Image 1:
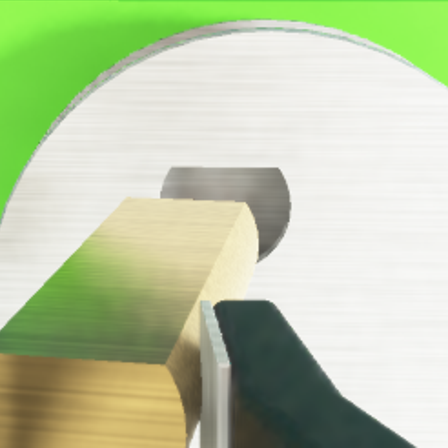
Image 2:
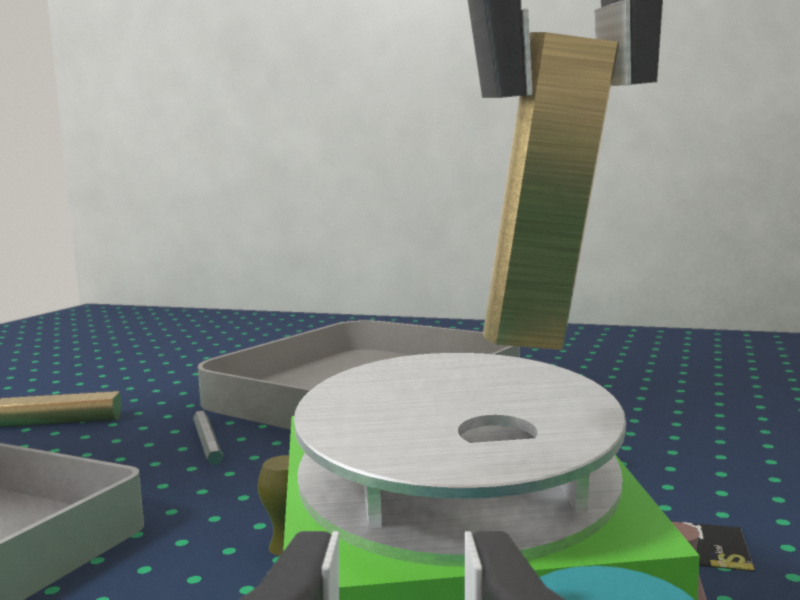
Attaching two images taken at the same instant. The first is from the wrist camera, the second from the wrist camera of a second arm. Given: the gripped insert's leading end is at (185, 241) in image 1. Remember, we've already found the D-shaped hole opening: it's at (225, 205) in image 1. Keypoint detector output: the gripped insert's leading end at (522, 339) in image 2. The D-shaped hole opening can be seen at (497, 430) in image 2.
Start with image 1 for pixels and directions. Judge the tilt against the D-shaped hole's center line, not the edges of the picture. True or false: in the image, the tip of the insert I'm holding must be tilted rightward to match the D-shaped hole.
False

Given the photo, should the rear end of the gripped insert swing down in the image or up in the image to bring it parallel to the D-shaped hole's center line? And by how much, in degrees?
down, 1°
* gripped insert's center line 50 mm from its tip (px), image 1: (112, 358)
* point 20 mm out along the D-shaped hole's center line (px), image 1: (229, 237)
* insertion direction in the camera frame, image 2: [0.02, 0.96, 0.27]
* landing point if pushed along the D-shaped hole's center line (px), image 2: (521, 429)
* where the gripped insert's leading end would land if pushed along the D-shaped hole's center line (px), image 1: (185, 203)

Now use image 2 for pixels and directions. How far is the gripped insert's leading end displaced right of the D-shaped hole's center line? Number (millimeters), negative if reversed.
+5.7

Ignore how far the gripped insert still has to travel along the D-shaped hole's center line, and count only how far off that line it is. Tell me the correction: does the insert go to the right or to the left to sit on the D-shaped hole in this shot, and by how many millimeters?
To the left, 5.7 millimeters
